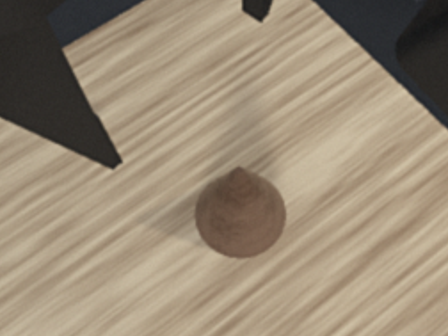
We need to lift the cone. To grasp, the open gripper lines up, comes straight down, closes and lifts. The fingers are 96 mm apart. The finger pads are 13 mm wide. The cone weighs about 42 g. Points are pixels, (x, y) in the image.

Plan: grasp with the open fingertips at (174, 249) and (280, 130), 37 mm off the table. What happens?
It's held firmly, and lifts cleanly.
